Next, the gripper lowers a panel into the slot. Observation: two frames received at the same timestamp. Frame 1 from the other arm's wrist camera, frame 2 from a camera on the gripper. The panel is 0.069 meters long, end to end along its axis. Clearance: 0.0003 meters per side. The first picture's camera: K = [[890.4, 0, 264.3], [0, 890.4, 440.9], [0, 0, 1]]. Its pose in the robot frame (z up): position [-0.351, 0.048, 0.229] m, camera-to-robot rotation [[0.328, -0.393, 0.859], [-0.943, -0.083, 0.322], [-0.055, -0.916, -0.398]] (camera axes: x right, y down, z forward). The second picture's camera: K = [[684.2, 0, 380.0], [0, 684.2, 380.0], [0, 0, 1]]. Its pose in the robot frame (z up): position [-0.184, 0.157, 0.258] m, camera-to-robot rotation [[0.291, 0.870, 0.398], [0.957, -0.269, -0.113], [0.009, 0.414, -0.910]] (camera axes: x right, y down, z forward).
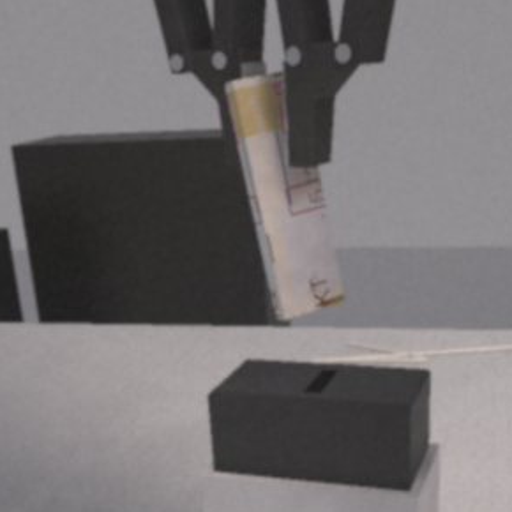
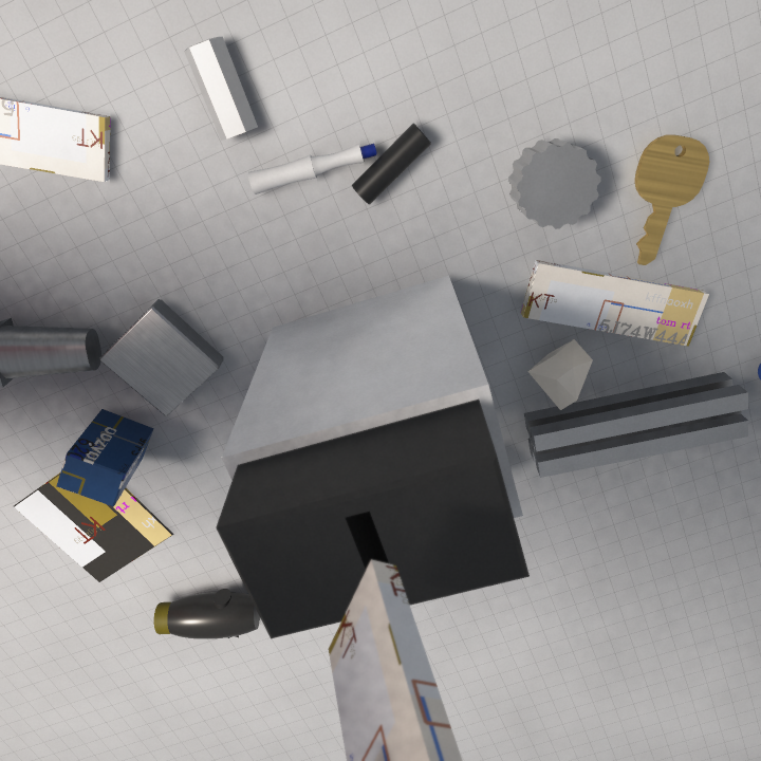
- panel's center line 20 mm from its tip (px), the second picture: [381, 688]
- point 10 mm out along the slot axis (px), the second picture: [371, 581]
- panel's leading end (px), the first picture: [310, 310]
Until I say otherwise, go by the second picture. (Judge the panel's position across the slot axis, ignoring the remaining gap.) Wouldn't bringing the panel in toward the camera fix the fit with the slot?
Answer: No
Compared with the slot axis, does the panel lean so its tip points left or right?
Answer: left
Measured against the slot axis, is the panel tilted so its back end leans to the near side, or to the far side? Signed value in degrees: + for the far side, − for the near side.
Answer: -2.2
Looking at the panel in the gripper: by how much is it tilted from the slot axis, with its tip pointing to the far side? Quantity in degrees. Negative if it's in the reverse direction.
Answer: +2.2
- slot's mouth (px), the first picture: [321, 381]
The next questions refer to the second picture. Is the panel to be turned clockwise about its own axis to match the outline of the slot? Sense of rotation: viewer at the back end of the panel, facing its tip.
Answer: no
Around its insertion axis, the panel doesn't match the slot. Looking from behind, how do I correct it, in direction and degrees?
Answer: Counter-clockwise by 40.6°
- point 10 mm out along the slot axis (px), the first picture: [320, 351]
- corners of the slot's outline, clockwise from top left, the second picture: [344, 517], [369, 511], [397, 585], [374, 591]
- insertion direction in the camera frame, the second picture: [-0.01, -0.41, 0.91]
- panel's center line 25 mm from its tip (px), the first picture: [293, 229]
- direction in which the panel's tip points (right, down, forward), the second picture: [-0.19, -0.38, 0.91]
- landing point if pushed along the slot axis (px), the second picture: [363, 526]
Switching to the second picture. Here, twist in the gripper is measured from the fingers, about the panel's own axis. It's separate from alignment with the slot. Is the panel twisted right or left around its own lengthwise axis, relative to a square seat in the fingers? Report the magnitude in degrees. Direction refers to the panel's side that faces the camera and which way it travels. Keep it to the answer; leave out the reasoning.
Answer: 27.5 deg right
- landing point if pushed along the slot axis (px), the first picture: [313, 389]
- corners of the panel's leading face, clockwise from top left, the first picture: [276, 319], [335, 299], [344, 300], [285, 320]
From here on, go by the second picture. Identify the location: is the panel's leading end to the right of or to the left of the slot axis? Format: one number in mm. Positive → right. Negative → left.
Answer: -2
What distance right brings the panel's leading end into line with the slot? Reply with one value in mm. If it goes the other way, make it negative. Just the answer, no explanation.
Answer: +2
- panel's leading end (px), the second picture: [361, 607]
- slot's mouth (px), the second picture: [371, 552]
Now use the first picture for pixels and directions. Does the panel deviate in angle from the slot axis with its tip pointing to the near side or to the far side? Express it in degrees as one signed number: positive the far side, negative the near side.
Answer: -4.2
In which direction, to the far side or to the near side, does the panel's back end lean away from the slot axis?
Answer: far side
